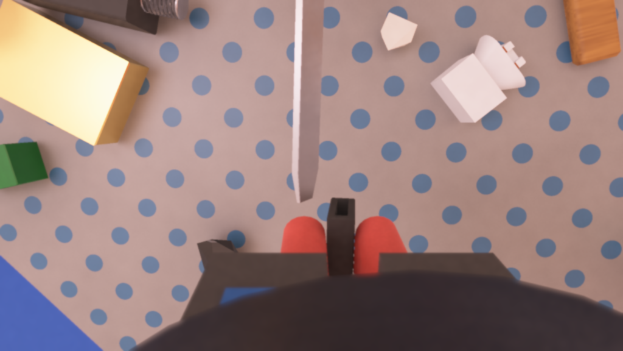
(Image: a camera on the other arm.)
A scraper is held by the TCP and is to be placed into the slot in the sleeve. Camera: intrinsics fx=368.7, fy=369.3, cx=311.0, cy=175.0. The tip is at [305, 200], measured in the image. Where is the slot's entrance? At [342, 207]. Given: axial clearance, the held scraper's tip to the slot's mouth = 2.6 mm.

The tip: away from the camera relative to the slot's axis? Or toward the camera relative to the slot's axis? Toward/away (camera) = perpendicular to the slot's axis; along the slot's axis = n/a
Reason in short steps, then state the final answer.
Tip at [305, 200], slot at [342, 207]
Gap along the axis ≈ 2.6 mm
Pushed straight in, it lands at [304, 209]
Its miss has a component of 3.3 px toward the camera
Scale that way ≈ 1.19 px/mm
Offset = 3.3 / 1.19 = 2.8 mm
Final answer: toward
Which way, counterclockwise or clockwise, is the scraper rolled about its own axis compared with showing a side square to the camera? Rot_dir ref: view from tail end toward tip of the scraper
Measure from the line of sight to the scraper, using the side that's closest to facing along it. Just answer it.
clockwise
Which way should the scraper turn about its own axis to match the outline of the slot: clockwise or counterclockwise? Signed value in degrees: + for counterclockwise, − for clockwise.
20
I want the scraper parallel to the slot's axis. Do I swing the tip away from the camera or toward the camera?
away
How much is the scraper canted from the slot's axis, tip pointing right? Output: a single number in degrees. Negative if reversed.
-1
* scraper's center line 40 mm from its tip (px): [309, 45]
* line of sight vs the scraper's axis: 78°
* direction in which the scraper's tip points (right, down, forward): [-0.03, 0.99, 0.15]
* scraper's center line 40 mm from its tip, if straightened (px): [306, 43]
